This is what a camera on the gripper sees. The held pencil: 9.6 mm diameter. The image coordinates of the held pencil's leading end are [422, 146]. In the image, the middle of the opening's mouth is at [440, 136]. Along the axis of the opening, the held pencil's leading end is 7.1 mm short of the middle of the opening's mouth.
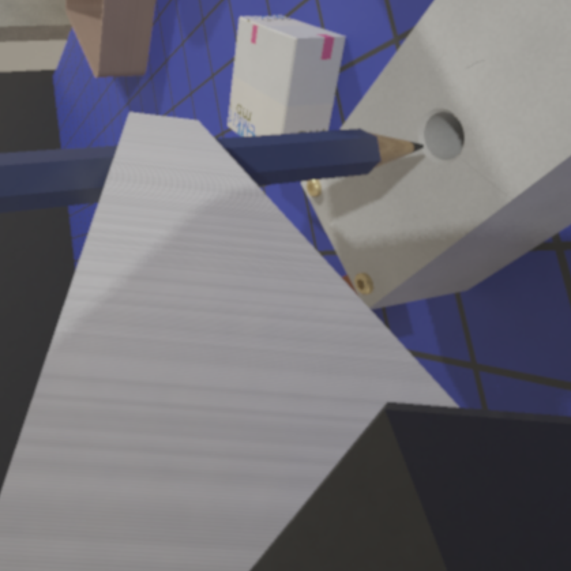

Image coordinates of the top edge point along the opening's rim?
[437, 112]
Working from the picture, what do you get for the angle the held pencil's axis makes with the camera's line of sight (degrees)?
42.9°
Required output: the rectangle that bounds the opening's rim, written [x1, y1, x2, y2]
[421, 112, 461, 160]
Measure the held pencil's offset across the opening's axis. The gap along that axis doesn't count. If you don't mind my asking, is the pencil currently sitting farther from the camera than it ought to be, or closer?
closer
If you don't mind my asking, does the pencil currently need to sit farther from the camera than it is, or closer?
farther
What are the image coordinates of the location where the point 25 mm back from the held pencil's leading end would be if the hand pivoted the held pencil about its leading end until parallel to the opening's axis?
[321, 156]
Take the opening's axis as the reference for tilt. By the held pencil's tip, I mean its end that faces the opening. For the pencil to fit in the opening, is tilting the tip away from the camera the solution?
No
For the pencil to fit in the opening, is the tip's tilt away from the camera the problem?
Yes
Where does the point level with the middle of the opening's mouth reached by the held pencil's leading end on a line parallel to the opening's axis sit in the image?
[448, 143]
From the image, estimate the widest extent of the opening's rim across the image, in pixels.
48 px
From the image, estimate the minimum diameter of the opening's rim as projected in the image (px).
40 px
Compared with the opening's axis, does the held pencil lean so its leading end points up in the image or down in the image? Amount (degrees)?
down, 0.8°
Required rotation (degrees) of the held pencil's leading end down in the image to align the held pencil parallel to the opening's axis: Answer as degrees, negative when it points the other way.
-0.8
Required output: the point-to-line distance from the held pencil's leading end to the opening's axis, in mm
3 mm
